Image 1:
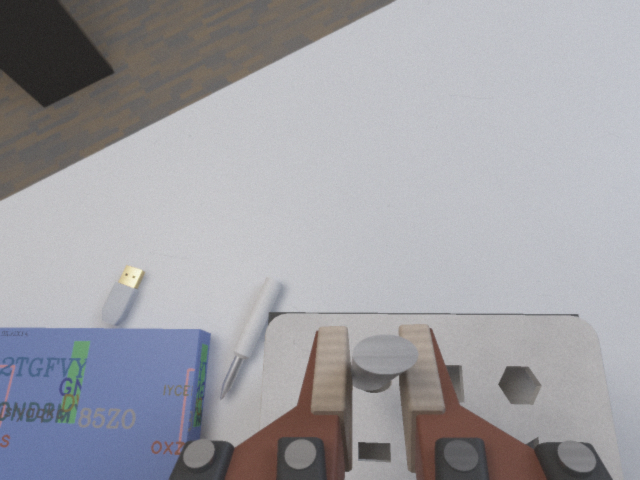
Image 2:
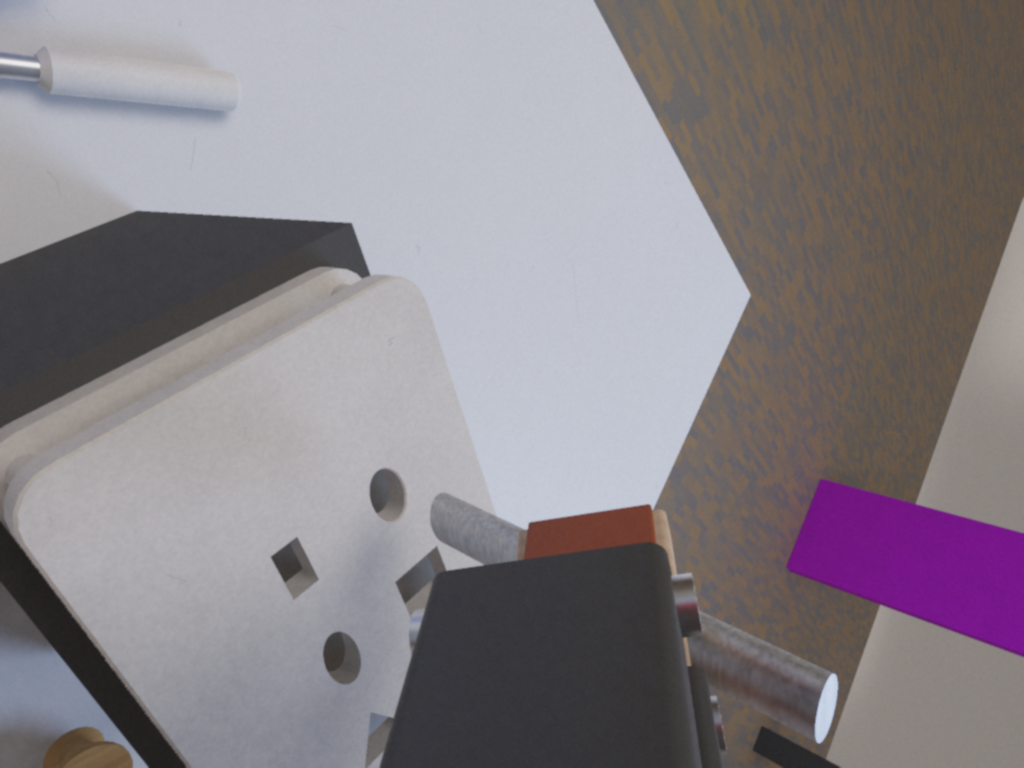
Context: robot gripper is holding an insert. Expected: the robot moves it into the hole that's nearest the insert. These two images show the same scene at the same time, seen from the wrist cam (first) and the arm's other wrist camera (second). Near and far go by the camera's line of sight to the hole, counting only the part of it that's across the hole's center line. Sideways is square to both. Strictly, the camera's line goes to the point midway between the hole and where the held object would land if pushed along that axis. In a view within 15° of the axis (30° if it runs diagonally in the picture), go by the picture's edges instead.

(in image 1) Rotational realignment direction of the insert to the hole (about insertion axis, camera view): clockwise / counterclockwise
clockwise
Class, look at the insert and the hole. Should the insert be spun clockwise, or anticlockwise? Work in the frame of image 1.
clockwise
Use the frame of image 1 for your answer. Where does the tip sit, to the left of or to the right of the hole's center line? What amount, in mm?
left, 1.3 mm
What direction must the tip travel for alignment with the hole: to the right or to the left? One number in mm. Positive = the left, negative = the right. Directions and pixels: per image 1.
-1.3
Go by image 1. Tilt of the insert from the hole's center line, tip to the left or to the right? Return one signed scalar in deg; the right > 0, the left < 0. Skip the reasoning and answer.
-4
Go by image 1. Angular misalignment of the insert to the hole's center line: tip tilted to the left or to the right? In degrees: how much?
left, 4°
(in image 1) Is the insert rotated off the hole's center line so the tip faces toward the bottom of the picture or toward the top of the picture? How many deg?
down, 1°
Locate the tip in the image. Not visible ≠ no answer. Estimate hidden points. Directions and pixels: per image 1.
(367, 379)
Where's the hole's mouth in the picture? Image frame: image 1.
(373, 381)
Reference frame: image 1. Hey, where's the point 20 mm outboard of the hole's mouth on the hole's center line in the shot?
(372, 377)
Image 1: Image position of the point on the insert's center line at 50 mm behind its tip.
(382, 358)
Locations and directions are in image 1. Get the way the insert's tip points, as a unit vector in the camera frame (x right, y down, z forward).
[0.06, 0.36, 0.93]
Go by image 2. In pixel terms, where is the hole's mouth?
(388, 495)
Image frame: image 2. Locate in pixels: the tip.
(445, 518)
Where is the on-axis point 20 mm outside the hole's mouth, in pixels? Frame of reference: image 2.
(470, 534)
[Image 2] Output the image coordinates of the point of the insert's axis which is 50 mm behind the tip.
(765, 678)
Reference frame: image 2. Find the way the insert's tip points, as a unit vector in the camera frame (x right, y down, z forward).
[-0.74, -0.22, 0.63]
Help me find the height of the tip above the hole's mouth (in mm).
15.1 mm
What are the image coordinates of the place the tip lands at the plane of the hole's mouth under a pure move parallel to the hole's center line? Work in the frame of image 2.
(385, 490)
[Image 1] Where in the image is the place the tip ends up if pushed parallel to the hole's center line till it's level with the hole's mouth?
(368, 381)
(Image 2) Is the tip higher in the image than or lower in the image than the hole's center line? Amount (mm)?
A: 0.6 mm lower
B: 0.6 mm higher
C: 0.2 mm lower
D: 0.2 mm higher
B
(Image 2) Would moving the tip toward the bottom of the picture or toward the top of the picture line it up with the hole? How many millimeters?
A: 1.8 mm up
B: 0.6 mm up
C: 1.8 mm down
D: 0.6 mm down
D
